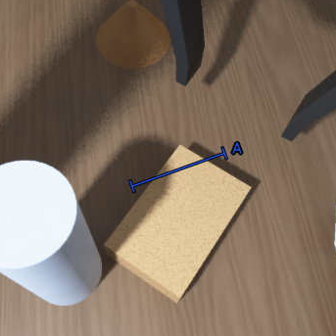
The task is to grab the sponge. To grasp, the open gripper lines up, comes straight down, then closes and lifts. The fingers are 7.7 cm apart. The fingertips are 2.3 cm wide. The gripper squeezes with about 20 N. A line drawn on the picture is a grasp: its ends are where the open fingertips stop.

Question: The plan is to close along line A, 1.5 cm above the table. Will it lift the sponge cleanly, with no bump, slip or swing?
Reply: No
